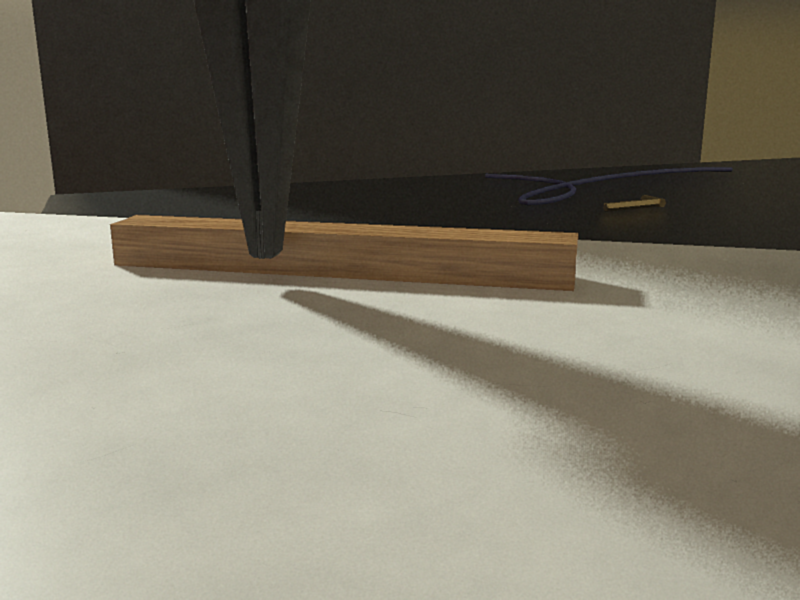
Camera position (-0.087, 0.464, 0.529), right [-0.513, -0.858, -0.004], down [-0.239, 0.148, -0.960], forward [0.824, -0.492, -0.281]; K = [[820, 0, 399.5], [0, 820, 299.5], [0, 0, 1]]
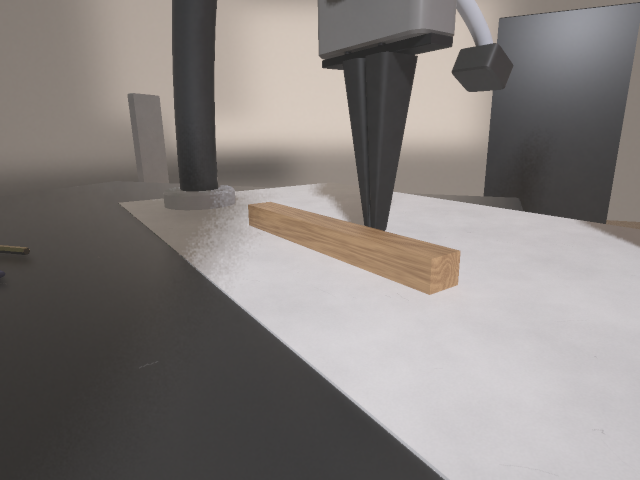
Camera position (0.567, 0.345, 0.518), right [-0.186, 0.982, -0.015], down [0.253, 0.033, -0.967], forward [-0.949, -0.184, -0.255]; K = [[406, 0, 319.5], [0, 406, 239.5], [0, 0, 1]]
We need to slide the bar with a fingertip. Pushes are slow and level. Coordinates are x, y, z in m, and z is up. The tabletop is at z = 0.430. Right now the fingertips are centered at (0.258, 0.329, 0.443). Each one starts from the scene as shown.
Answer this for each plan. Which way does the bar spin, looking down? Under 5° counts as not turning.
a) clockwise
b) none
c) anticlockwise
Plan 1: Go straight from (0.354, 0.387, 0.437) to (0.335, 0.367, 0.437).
b
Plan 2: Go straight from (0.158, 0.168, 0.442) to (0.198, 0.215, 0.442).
b
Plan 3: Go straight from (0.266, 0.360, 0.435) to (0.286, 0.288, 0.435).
a
